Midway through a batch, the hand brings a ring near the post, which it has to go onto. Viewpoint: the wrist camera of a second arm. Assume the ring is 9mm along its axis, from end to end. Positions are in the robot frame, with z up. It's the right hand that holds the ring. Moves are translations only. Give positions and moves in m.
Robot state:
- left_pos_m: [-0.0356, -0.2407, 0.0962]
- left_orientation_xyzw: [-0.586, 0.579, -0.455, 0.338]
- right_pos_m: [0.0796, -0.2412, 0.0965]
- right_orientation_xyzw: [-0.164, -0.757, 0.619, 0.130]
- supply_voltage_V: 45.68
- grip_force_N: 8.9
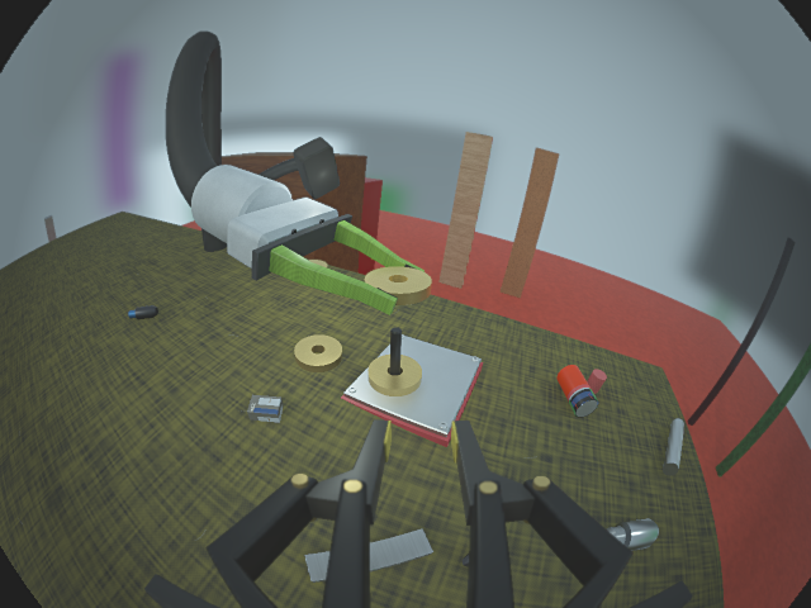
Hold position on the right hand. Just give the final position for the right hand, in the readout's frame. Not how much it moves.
[0.0796, -0.2412, 0.0965]

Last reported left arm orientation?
[-0.586, 0.579, -0.455, 0.338]
